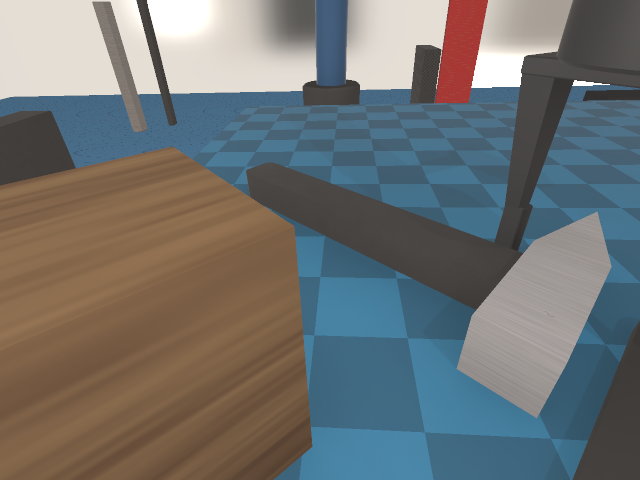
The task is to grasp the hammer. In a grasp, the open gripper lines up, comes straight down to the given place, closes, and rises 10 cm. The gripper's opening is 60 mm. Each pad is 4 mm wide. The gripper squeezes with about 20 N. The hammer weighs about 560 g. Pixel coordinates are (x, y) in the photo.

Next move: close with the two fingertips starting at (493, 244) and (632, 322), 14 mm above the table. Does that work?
Yes.
